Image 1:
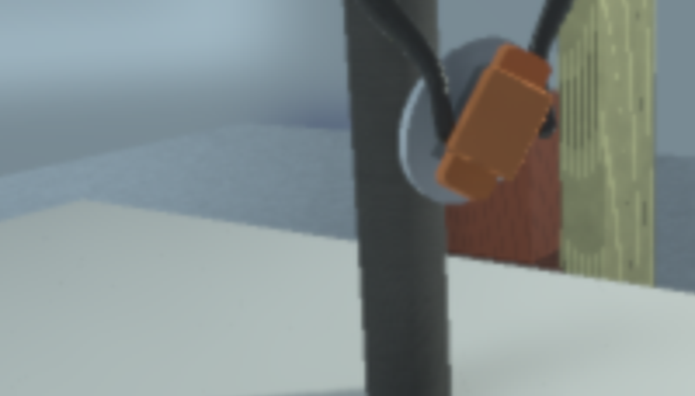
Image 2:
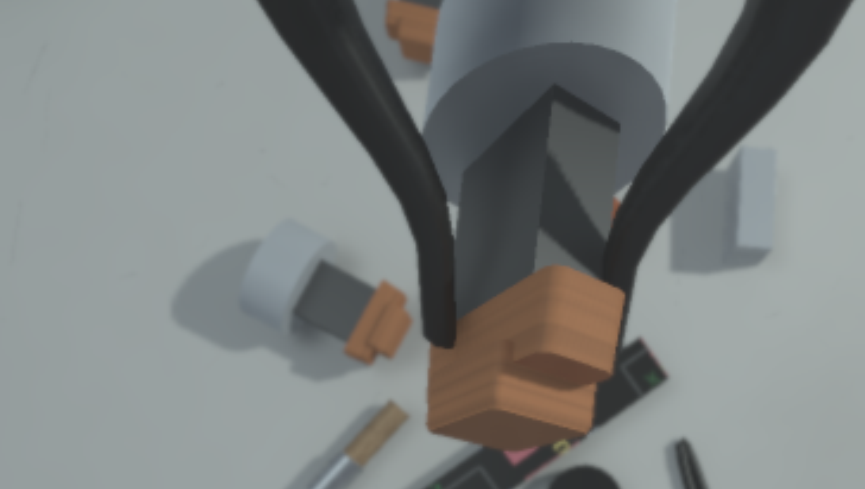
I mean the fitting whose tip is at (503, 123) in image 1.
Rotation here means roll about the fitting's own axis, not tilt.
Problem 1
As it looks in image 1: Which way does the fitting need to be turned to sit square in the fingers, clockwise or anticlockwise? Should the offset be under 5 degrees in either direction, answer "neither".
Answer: anticlockwise
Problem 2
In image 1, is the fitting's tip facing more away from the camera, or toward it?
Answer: toward
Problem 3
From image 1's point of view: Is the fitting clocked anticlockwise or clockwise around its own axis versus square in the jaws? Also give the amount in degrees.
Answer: clockwise, 30 degrees
